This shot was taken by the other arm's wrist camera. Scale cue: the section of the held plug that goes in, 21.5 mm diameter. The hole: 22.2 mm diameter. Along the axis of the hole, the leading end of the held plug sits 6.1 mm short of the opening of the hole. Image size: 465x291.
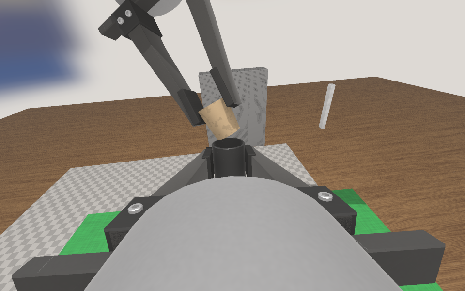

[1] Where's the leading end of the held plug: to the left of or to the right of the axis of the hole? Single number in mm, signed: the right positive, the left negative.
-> 0.7
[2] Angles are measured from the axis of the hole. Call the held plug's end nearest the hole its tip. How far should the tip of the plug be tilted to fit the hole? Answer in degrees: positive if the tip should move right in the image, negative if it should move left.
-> -26.3°
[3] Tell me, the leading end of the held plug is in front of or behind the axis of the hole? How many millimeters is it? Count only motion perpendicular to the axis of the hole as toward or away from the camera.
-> Hard to tell from this view: probably between 0.0 mm and 10.0 mm behind. I'd look again from closer, or from another side.
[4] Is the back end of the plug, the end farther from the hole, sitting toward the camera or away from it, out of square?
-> Away from it
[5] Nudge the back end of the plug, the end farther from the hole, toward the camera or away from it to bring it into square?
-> Toward the camera
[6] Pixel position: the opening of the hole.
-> (228, 142)
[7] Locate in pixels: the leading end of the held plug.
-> (228, 133)
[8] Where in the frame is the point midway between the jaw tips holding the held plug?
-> (217, 114)
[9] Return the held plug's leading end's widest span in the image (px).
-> 25
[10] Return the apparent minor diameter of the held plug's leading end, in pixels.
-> 4
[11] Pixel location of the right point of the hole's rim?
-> (243, 142)
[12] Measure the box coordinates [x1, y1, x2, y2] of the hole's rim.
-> [213, 138, 243, 148]
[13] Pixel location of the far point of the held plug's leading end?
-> (228, 131)
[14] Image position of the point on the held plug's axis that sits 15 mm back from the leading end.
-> (218, 116)
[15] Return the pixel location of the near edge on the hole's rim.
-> (228, 148)
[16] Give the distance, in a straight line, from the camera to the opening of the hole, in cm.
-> 13.0 cm
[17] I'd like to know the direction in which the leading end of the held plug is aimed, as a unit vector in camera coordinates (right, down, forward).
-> [0.48, 0.84, 0.24]
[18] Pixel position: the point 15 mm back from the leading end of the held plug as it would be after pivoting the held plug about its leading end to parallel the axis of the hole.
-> (227, 113)
